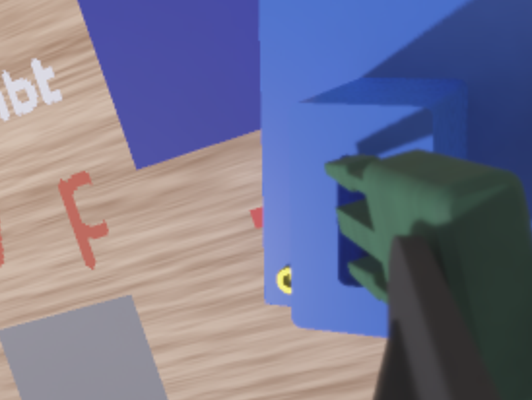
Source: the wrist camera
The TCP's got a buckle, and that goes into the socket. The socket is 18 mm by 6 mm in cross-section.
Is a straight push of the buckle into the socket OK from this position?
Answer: No. Tilt the buckle's tail end 30° left and 6° down in the image, pivoting on its tip. Turn it 14° clockwise, as seen from its tail end. Move the buckle 1.7 mm down in the image. Then guide it straight in.

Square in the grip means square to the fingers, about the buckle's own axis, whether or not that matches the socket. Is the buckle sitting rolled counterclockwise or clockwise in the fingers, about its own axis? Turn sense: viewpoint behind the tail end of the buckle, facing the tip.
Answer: Counterclockwise
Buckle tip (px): [354, 214]
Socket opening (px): [359, 222]
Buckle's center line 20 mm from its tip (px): [404, 244]
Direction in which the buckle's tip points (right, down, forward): [-0.20, -0.05, 0.98]
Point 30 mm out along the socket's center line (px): [285, 300]
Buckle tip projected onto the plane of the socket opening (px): [358, 209]
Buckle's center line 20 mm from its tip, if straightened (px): [307, 260]
